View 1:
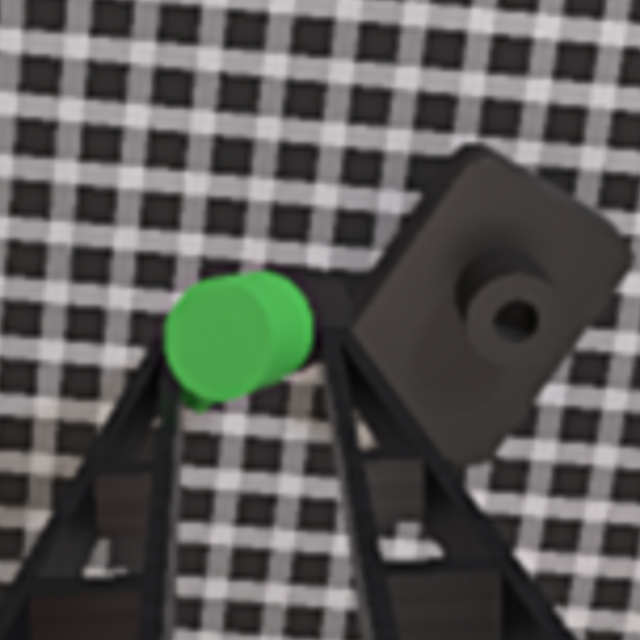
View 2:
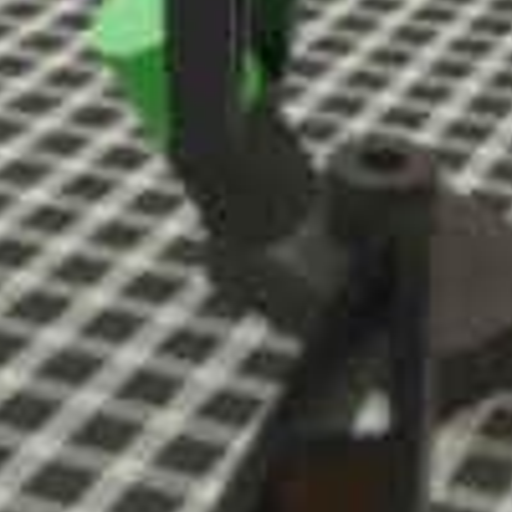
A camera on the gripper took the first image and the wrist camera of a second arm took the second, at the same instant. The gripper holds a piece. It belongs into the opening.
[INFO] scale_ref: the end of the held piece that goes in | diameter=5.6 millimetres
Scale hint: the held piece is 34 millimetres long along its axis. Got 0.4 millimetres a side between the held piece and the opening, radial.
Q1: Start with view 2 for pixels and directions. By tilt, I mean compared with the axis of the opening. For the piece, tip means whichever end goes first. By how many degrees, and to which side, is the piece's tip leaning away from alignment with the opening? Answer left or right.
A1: 26.1 degrees, right
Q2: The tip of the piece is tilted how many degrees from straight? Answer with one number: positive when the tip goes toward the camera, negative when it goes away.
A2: -18.9°
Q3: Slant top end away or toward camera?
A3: away
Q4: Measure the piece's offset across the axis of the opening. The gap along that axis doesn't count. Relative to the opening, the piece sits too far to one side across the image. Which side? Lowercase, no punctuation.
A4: left
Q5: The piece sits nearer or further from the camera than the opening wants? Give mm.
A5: Nearer, 25 mm.
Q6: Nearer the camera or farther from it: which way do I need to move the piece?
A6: Farther from it.
